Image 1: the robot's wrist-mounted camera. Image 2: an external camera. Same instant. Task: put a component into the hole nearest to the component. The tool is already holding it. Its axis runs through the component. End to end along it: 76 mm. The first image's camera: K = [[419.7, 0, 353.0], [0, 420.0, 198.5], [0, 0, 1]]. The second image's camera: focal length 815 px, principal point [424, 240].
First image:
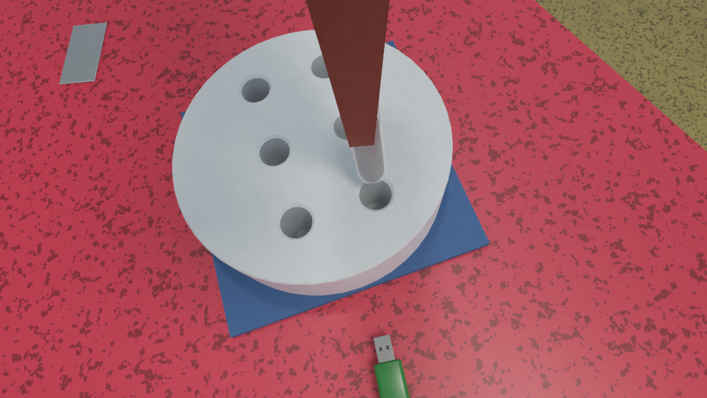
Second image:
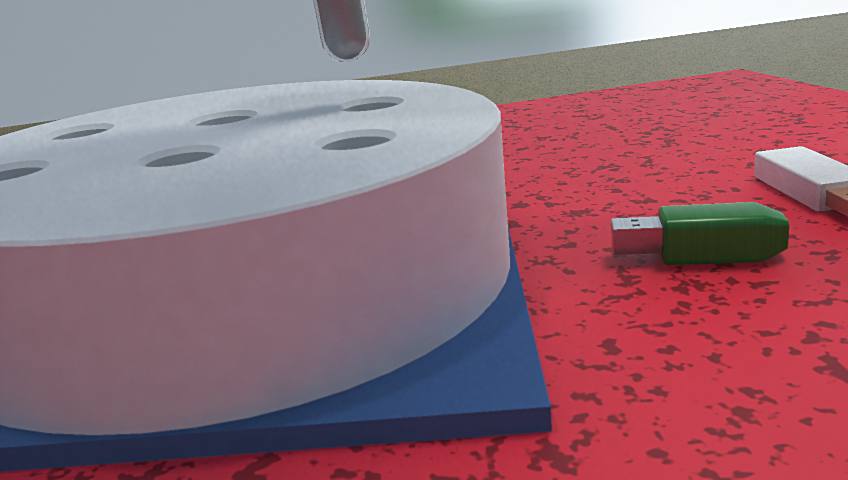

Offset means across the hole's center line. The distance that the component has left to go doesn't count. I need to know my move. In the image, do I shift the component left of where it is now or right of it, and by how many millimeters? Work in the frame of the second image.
Right of it, 3.8 mm
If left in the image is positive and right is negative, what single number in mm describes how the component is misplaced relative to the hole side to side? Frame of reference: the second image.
+3.8 mm
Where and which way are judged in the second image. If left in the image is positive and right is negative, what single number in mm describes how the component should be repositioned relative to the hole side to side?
-3.8 mm
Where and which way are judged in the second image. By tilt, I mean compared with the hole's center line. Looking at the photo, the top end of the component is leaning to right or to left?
left
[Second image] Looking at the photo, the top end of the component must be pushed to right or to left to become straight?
right
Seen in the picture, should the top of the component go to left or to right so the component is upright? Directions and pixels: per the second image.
right
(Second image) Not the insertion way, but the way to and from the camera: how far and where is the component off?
1.2 mm too far from the camera
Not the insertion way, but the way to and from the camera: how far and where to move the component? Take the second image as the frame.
1.2 mm closer to the camera
